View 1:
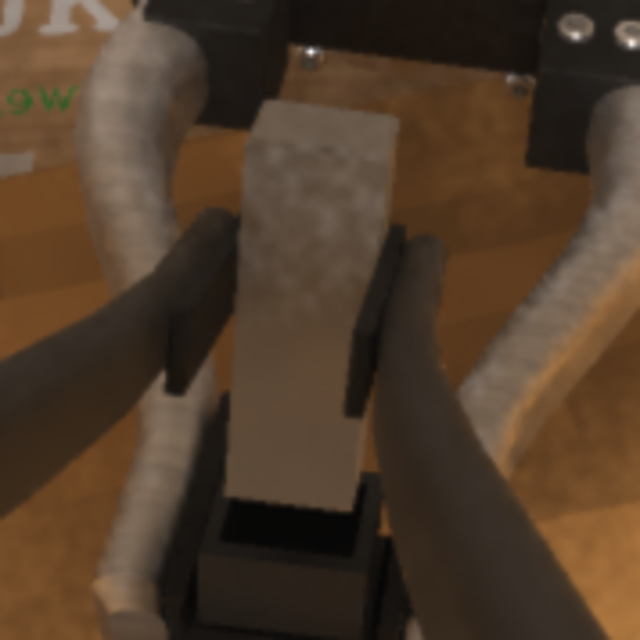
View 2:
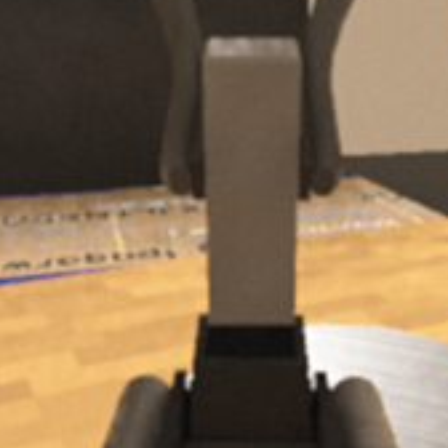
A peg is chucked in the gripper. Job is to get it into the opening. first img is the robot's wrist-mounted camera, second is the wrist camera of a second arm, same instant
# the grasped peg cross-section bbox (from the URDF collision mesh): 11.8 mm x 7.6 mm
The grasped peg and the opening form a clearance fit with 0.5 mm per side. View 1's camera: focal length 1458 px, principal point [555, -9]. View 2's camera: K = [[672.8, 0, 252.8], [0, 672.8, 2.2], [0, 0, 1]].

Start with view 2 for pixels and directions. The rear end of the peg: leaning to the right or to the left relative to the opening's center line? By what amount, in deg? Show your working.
Tip at [251, 307]
30 mm back along its center line: [251, 113]
If it were straight, that would be at [253, 101]
The difference has a component of 1.0 px to the left
At about 7.55 px/mm, that's 1.0 / 7.55 = 0.1 mm
Its rear end leans asin(0.1 / 30) = 0° that way
Answer: 0°

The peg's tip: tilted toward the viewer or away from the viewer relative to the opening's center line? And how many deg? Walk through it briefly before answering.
If it were straight, the peg would be seen about 58° from end-on
It's seen about 50° from end-on
Its rear end leans 58 - 50 = 8° toward the viewer, so its tip points away from the viewer
Answer: 8° away
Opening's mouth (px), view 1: [295, 512]
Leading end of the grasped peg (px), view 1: [295, 479]
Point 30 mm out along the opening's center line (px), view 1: [305, 288]
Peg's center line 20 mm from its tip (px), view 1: [309, 309]
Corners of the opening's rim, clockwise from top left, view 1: [239, 467], [368, 483], [353, 558], [218, 541]
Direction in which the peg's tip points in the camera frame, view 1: [-0.13, 0.90, 0.40]
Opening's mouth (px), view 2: [251, 338]
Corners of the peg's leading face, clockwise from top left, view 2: [214, 291], [288, 291], [290, 324], [212, 324]
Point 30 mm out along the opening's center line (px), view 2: [252, 135]
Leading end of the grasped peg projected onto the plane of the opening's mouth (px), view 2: [251, 338]
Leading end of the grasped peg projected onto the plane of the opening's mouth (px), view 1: [294, 511]
